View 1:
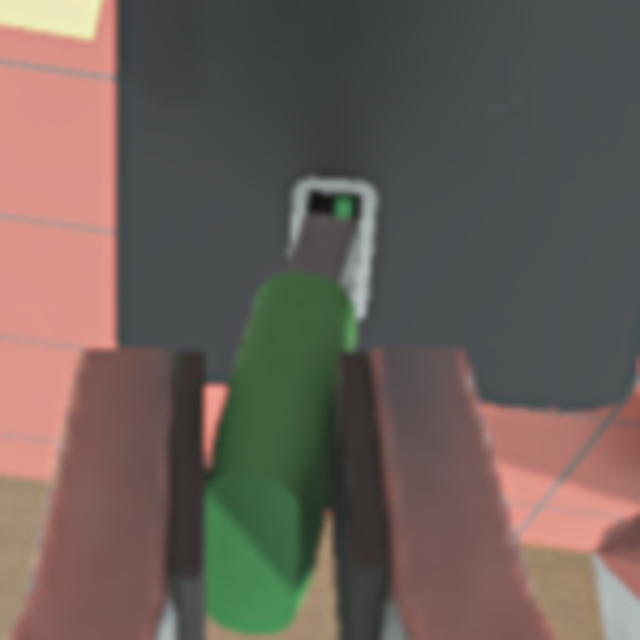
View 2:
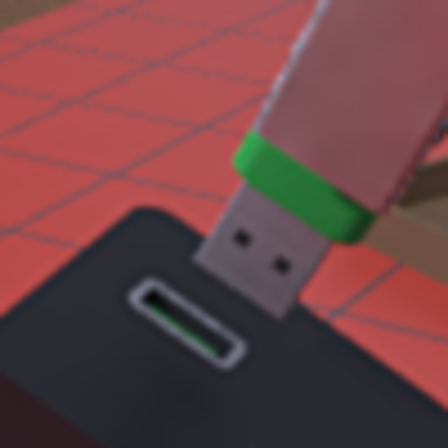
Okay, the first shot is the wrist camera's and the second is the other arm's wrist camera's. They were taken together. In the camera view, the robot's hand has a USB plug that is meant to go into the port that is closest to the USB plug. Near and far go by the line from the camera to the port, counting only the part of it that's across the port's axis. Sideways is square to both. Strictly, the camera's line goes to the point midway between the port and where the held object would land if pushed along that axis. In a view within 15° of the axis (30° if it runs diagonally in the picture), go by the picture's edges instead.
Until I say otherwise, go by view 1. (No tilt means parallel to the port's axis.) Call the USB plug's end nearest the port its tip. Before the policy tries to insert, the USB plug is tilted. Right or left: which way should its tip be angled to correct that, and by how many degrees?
Left, 7 degrees
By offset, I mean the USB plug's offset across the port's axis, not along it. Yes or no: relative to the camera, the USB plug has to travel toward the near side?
No
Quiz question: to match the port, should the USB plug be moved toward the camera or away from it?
Away from it
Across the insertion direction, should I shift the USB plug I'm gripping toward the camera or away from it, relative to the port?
I should shift it away from the camera.
